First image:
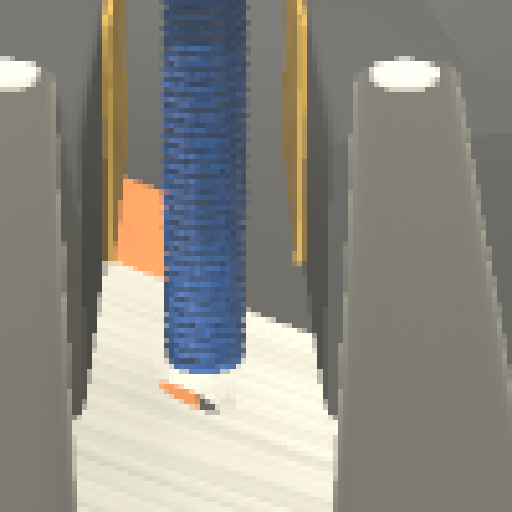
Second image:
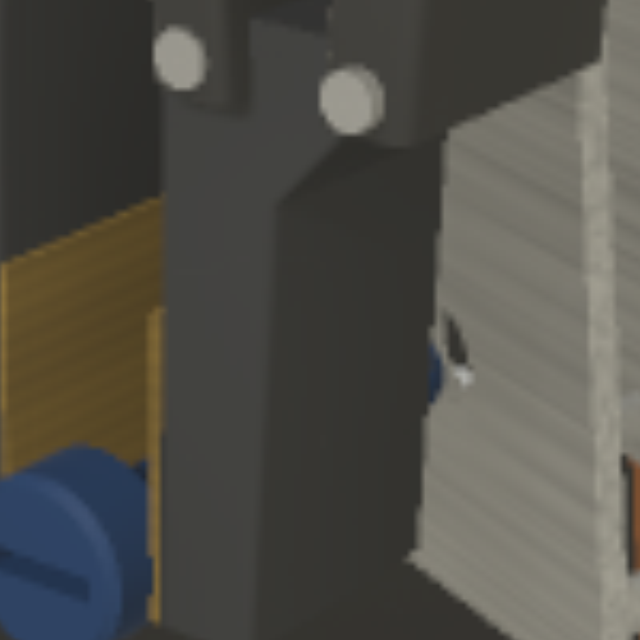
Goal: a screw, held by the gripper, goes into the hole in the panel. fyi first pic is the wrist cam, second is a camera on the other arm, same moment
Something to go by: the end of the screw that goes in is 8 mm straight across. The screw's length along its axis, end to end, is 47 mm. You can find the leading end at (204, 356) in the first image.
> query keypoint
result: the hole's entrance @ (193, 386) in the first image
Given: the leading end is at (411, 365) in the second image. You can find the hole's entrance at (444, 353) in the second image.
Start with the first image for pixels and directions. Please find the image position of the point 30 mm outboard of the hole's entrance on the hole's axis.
(325, 128)
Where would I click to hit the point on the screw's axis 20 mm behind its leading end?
(204, 173)
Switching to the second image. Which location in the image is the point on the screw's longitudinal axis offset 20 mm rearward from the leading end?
(265, 446)
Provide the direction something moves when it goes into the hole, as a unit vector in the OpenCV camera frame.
[0.81, -0.15, 0.57]
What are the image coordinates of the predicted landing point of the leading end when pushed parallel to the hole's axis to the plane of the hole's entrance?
(446, 355)
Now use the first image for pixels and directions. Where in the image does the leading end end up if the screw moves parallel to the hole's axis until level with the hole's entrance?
(189, 385)
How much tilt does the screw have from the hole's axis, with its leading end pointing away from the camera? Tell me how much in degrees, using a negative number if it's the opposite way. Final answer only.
9
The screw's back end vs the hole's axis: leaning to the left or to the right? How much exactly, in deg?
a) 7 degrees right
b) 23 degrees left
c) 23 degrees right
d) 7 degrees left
b
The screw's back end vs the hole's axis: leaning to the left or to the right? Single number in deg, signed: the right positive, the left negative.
-23
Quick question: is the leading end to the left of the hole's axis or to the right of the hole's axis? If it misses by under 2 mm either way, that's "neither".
neither
